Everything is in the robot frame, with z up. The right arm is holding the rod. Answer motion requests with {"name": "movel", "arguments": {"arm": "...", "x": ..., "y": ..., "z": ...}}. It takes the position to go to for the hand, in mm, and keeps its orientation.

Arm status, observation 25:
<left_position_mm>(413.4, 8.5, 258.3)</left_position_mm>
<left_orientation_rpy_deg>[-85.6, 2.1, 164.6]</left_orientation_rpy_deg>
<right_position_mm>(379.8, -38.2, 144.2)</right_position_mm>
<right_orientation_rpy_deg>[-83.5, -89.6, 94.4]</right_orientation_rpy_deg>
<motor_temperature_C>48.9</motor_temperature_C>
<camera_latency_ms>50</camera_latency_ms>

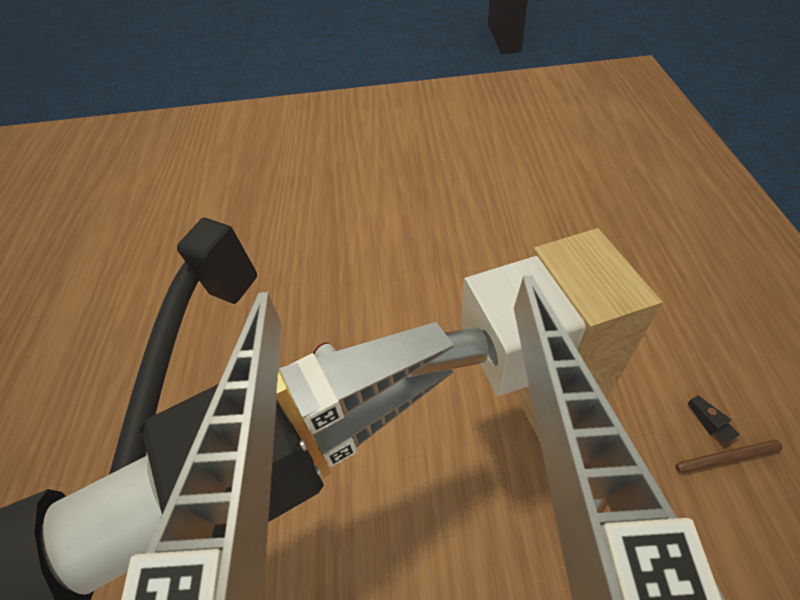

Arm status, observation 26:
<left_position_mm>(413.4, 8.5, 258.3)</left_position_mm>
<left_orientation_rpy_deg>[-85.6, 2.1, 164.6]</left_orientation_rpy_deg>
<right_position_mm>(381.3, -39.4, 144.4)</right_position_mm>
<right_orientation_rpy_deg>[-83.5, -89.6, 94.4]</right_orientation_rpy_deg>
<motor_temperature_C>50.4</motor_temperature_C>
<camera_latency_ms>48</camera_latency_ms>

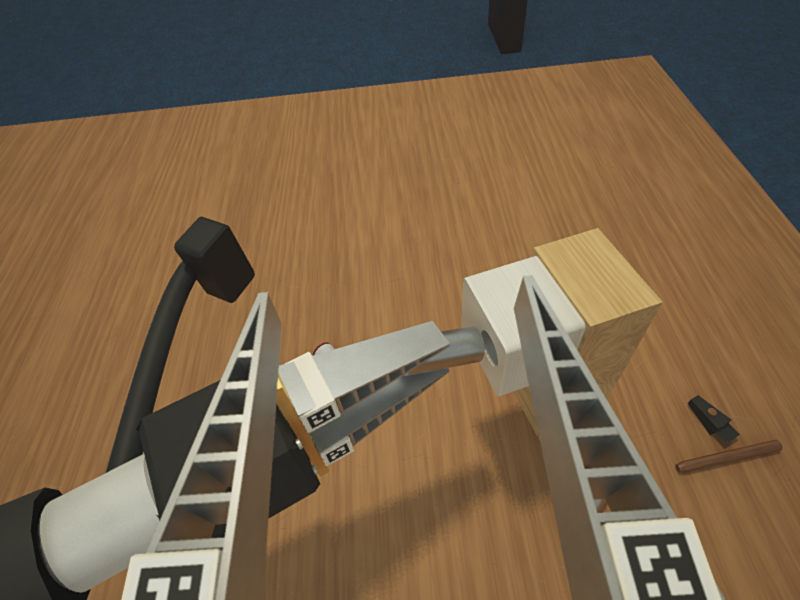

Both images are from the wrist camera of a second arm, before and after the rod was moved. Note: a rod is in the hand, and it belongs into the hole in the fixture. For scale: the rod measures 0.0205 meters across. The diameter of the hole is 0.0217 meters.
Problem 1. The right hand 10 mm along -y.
{"name": "movel", "arguments": {"arm": "right", "x": 381.3, "y": -49.4, "z": 144.4}}

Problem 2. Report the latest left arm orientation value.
[-85.6, 2.1, 164.6]
